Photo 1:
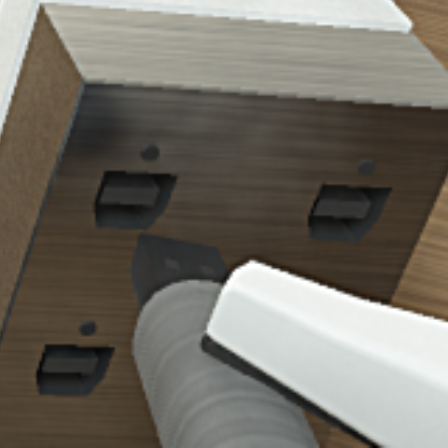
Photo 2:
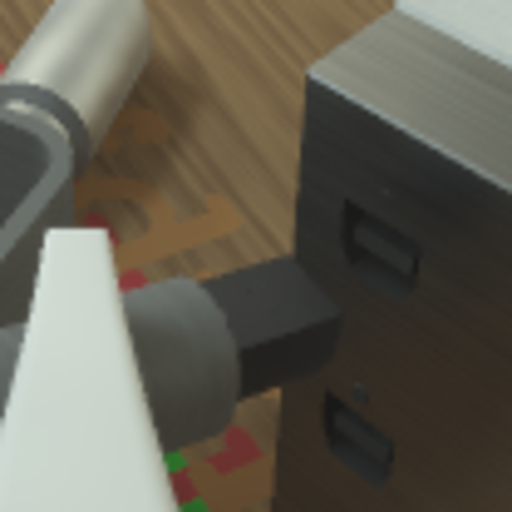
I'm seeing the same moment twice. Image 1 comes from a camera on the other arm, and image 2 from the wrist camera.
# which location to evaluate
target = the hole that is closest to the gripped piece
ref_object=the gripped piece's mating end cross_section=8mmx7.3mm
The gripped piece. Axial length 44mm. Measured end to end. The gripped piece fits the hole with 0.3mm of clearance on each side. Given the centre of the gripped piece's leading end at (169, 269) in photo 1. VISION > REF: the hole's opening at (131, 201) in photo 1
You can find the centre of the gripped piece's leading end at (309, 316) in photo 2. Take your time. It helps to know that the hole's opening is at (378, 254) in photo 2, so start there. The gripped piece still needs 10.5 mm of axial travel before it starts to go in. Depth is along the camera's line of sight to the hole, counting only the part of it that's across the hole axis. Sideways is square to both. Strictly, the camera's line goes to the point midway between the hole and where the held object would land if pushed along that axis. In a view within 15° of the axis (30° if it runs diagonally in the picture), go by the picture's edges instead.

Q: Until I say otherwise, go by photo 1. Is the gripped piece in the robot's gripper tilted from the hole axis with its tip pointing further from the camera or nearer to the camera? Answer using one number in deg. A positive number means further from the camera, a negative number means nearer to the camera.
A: 16.3

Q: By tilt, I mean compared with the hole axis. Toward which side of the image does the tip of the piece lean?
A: Right

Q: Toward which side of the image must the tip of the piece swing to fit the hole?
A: Left

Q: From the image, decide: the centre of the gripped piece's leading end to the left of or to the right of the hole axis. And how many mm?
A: 0.0 mm

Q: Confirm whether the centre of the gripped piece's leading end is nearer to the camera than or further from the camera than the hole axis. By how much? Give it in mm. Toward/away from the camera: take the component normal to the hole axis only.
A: Further, 0.2 mm
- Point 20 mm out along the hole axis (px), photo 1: (206, 337)
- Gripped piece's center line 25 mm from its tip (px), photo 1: (227, 419)
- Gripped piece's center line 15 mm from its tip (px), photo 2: (171, 362)
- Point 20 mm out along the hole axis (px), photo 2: (238, 375)
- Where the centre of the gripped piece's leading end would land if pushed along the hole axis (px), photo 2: (379, 255)
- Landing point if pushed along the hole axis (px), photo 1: (132, 202)
